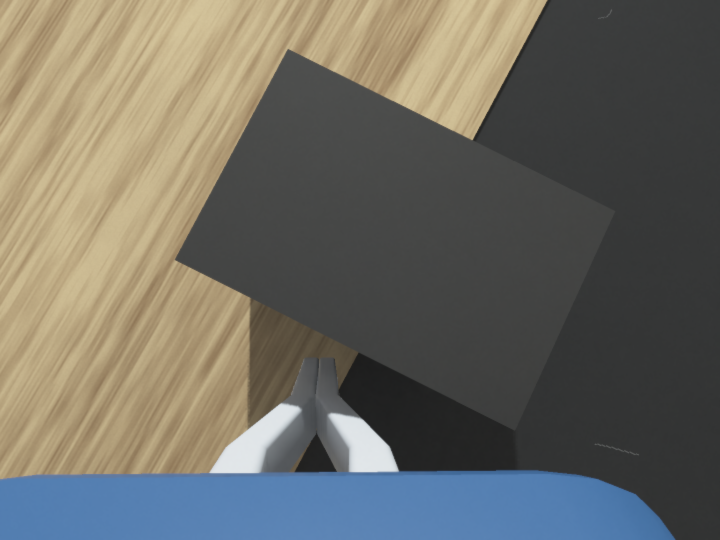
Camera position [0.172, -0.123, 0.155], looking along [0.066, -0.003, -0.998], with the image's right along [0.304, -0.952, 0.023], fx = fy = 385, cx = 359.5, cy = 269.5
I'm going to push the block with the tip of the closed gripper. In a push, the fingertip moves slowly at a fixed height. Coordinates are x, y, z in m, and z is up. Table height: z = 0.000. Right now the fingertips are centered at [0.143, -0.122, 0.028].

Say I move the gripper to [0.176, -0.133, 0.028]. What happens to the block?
It slides, and turns counterclockwise by about 10° (seen from above).
